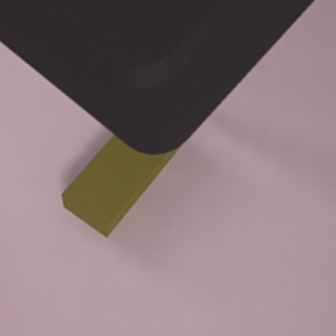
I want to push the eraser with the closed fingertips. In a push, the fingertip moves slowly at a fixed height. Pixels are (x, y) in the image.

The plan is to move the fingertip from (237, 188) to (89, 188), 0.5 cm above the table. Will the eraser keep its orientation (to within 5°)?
No.
